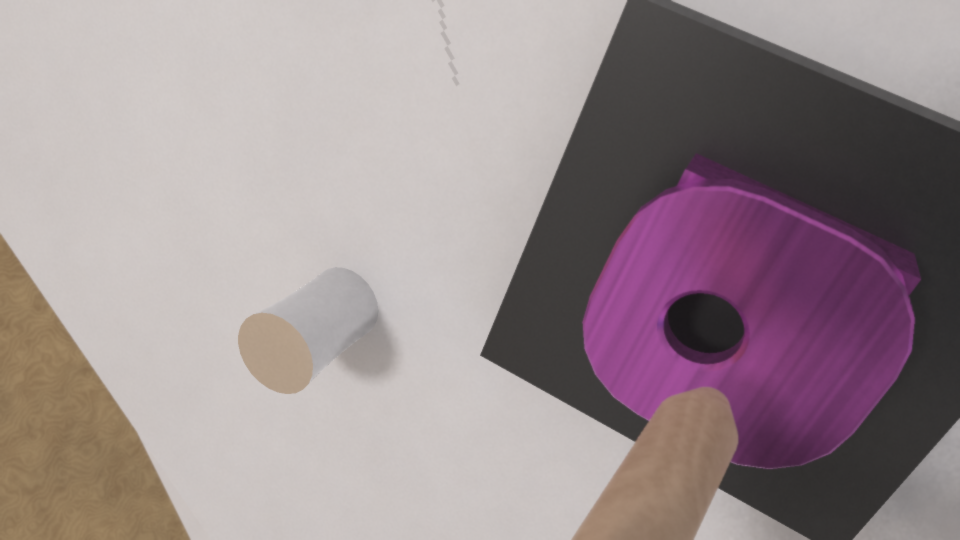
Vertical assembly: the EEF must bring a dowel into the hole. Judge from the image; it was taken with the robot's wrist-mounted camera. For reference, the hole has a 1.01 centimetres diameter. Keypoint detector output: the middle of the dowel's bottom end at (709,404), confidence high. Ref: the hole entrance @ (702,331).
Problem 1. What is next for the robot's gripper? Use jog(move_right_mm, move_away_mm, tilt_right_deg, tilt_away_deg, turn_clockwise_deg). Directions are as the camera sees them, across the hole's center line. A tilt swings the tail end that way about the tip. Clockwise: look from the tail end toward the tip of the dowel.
jog(-3.2, -2.0, 8, -4, 0)
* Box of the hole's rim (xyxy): [662, 295, 743, 366]
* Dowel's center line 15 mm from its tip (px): (666,482)
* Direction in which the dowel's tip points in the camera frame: [0.52, -0.38, 0.76]
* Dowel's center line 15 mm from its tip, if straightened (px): (688,483)
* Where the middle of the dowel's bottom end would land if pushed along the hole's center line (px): (723,352)
